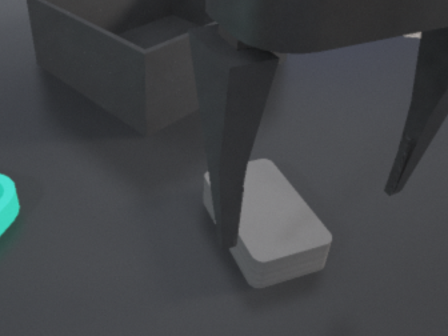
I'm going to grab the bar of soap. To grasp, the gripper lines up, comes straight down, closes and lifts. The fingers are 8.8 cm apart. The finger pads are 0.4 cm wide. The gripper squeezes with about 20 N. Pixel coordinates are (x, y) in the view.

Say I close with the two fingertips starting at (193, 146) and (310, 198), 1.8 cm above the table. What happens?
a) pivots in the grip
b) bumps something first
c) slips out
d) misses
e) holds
c
